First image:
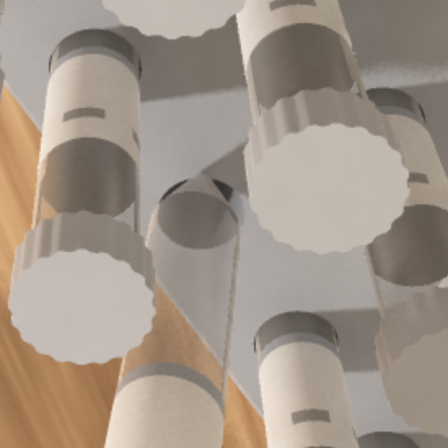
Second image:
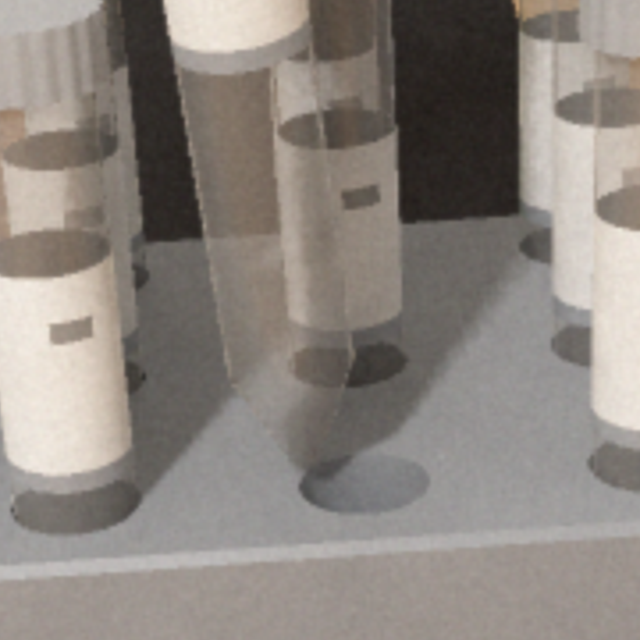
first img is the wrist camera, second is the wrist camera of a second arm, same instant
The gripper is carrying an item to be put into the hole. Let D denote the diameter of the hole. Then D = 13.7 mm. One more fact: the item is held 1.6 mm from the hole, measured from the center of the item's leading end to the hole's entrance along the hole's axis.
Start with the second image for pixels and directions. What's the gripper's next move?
Tilt the item's rear end 4.2 deg right and 6.1 deg away from the camera, pivoting on its leading end. Shift the item 0.61 cm right and 0.35 cm toward the camera. Then guide it straight in.
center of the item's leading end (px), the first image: [201, 182]
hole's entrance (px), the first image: [200, 214]
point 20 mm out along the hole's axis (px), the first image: [207, 299]
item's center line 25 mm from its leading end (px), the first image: [186, 288]
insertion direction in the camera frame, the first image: [0.07, -0.46, 0.89]
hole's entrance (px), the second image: [364, 483]
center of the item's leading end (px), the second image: [304, 458]
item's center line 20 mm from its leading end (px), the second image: [279, 292]
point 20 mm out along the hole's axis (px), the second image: [355, 306]
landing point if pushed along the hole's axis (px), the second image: [305, 471]
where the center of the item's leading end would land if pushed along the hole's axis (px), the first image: [201, 176]
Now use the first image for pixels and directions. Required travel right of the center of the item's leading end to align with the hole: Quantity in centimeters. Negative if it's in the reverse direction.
-0.05
